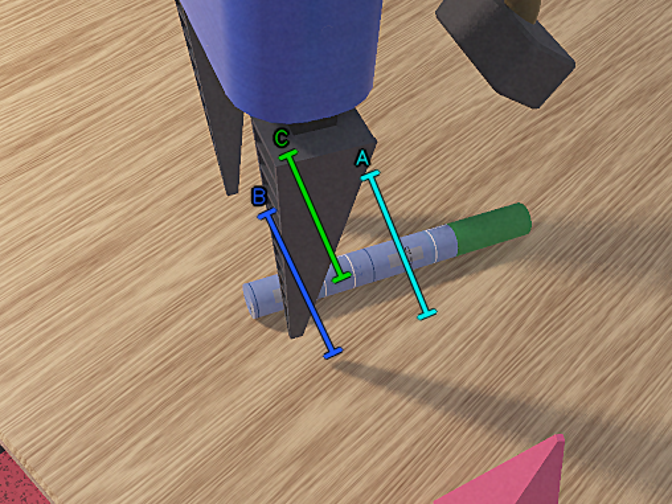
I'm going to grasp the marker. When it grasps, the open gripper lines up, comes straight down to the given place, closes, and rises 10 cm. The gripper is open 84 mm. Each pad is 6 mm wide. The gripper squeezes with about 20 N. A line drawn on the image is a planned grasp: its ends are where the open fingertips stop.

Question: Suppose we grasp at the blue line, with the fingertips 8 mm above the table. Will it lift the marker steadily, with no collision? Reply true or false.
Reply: true
